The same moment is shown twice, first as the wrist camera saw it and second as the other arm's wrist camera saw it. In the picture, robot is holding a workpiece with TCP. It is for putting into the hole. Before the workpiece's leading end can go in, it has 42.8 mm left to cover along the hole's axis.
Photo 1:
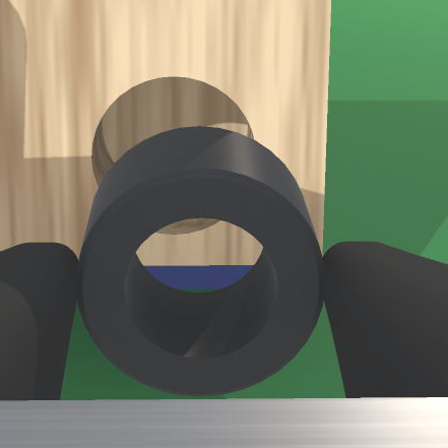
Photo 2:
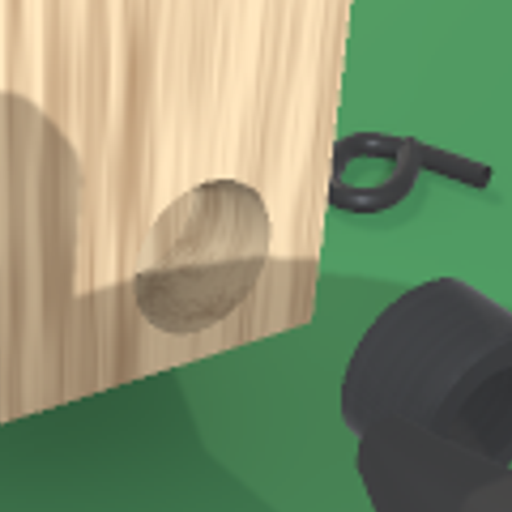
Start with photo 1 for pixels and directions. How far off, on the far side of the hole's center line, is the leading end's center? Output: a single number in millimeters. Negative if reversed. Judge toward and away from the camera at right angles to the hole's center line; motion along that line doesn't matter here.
-4
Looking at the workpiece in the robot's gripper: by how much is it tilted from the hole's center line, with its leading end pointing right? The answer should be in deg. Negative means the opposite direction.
0
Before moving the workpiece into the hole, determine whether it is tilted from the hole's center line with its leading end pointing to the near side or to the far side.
Near side
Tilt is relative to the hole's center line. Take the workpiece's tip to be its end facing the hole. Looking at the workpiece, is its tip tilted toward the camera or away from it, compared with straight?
toward
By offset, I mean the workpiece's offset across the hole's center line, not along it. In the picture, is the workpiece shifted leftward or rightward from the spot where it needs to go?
It's shifted rightward.
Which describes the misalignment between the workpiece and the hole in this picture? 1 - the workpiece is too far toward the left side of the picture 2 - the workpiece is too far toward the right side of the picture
2
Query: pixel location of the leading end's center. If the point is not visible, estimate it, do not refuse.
(198, 231)
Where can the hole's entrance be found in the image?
(174, 157)
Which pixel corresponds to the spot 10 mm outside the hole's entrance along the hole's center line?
(173, 176)
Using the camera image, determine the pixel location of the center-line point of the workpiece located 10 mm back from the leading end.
(200, 269)
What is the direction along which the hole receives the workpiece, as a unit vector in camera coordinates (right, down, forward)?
[-0.02, -0.25, 0.97]
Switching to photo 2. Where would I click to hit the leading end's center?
(412, 361)
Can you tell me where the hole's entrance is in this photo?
(203, 258)
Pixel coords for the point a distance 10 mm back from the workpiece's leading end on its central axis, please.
(464, 399)
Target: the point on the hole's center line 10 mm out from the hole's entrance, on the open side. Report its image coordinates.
(243, 287)
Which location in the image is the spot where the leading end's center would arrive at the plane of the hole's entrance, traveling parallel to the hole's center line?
(222, 231)
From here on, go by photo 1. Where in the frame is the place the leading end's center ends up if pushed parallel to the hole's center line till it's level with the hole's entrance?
(194, 133)
